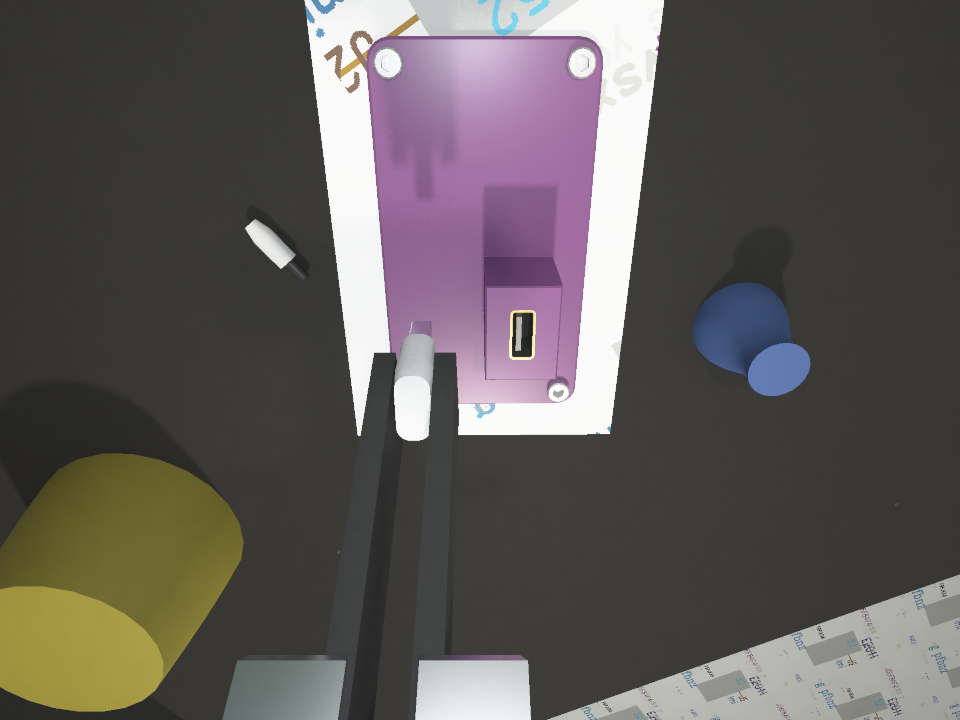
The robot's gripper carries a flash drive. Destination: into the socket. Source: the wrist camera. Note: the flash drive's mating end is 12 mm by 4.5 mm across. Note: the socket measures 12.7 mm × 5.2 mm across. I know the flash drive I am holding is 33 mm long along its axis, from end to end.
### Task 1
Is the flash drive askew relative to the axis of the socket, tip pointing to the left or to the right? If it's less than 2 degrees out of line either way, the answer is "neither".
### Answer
neither

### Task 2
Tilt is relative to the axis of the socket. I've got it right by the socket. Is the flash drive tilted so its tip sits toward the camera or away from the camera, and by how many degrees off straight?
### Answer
Tip away from the camera, 6.3°

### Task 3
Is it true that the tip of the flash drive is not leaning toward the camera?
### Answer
Yes

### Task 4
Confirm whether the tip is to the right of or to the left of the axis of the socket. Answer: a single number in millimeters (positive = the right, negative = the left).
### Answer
-24.1

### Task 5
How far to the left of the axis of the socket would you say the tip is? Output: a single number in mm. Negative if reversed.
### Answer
24.1

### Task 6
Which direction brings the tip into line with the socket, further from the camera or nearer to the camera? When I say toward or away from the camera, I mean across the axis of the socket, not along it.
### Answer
further
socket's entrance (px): (522,335)
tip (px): (422,345)
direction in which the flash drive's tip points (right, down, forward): [-0.04, -0.38, 0.92]
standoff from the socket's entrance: 12.2 mm
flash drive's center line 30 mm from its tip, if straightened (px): (410,418)
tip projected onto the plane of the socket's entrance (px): (426,323)
